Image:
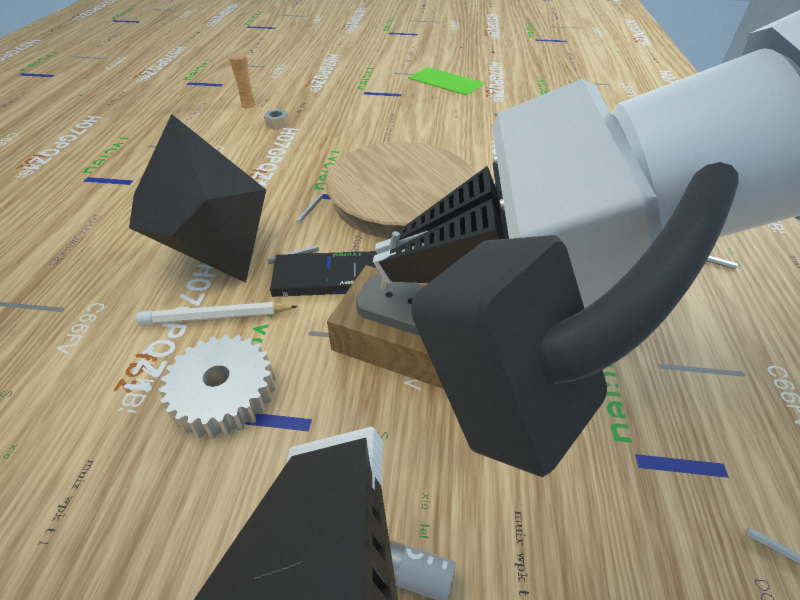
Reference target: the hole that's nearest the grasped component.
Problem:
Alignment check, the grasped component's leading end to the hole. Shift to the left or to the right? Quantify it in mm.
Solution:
Right, 2.8 mm
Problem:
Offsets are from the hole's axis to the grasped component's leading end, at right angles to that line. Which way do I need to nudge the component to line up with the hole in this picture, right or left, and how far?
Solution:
Right, 2.8 mm
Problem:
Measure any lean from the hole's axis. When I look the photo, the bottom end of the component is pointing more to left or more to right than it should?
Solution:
left
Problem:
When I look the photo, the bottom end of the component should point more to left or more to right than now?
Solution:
right
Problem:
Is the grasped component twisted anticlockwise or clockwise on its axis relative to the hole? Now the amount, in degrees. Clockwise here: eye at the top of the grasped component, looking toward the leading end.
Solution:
Can't tell exactly from this view: somewhere between 13.0° clockwise and 33.0° anticlockwise. I'd look again from closer, or from another side.
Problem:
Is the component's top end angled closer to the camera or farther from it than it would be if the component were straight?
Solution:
It's angled farther from the camera.
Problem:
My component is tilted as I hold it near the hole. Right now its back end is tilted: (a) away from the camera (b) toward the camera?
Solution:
a
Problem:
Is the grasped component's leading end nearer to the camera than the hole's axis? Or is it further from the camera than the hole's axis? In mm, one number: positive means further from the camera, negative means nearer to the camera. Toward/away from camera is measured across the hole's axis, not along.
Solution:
-1.3
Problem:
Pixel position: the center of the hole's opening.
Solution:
(389, 294)
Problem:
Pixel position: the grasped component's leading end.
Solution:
(383, 288)
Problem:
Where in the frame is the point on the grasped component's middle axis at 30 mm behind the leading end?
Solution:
(394, 241)
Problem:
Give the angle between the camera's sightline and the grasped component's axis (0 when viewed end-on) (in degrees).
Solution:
50.3°
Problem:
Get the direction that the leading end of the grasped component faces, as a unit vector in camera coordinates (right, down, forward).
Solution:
[-0.20, 0.73, 0.65]
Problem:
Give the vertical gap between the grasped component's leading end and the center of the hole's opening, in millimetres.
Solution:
5.6 mm
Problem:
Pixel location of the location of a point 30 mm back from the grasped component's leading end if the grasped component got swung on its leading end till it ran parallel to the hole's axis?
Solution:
(382, 242)
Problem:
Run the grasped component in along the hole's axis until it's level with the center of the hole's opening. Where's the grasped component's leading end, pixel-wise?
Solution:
(383, 296)
